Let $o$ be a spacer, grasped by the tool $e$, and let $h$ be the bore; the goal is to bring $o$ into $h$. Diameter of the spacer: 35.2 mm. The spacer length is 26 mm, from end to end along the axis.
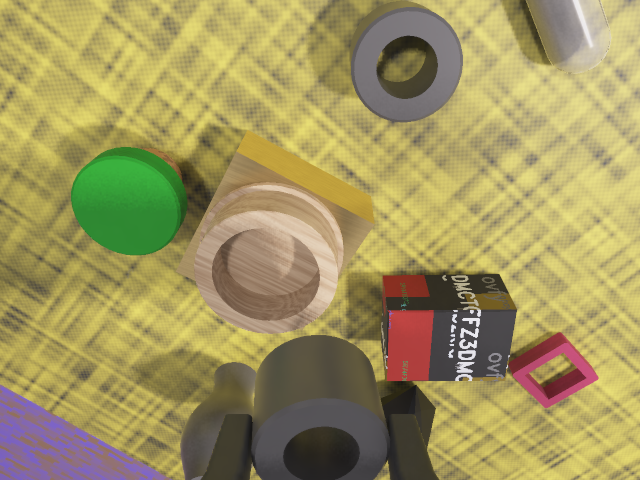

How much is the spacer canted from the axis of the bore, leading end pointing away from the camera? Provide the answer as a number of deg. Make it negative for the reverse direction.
+3

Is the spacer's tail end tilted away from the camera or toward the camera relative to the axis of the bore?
Toward

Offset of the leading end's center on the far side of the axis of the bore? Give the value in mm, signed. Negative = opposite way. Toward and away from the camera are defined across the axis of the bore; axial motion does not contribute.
+11.6

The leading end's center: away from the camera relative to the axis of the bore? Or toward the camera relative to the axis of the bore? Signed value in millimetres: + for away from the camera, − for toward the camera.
+11.6

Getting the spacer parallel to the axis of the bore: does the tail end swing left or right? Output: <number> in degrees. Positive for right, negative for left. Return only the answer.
-5

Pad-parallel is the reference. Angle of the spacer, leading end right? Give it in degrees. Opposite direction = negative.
-4
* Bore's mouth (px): (265, 276)
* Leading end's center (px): (315, 384)
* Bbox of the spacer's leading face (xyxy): [255, 335, 374, 428]
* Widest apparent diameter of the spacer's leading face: 120 px
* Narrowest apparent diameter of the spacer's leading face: 93 px
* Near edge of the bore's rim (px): (270, 228)
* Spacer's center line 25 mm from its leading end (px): (321, 451)
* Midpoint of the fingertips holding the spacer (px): (319, 430)
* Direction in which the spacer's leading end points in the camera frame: [-0.07, -0.44, 0.90]
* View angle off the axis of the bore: 33°
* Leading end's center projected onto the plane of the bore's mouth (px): (319, 311)
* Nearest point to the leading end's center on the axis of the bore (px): (250, 344)
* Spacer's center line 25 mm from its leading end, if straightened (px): (311, 453)
